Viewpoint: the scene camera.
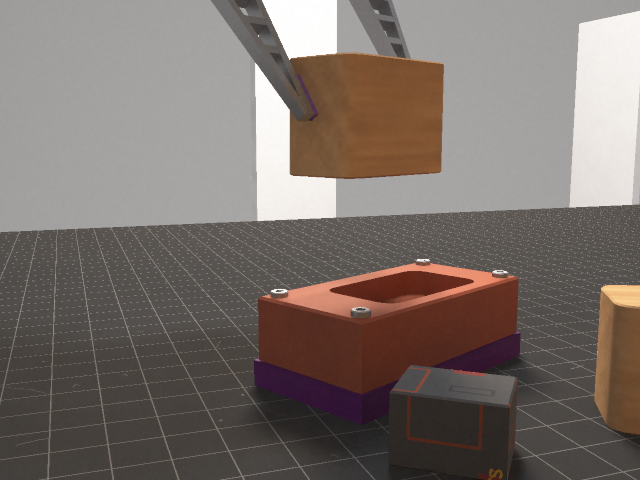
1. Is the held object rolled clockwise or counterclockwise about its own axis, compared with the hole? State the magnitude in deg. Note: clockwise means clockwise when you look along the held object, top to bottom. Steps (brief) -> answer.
Across its bottom, its midline runs from (336, 172) to (401, 175)
Matched to the hole, that would run from (336, 172) to (401, 175)
So it's rolled about 0°
Final answer: 0°

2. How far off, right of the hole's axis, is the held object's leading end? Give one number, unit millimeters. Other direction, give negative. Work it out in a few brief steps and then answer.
Bottom at (367, 173), hole at (403, 285)
Gap along the axis ≈ 43.8 mm
Pushed straight in, it lands at (366, 289)
Its miss has a component of 37.3 px left
Scale that way ≈ 2.61 px/mm
Offset = 37.3 / 2.61 = 14.3 mm
Final answer: -14.3

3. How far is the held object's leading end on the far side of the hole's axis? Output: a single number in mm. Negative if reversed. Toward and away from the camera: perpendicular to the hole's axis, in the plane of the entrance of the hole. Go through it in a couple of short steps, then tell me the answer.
Bottom at (367, 173), hole at (403, 285)
Gap along the axis ≈ 43.8 mm
Pushed straight in, it lands at (366, 289)
Its miss has a component of 5.0 px toward the camera
Scale that way ≈ 0.56 px/mm
Offset = 5.0 / 0.56 = 8.9 mm
Final answer: -8.9

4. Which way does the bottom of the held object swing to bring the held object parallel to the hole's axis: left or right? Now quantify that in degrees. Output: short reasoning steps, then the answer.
Bottom at (367, 173)
30 mm back along its center line: (368, 91)
If it were straight, that would be at (368, 91)
The difference has a component of 0.0 px right
At about 2.75 px/mm, that's 0.0 / 2.75 = 0.0 mm
Its top leans asin(0.0 / 30) = 0° that way
Final answer: 0°

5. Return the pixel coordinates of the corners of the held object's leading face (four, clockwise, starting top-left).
(284, 175), (381, 169), (445, 172), (349, 179)

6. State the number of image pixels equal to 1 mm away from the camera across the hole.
0.5
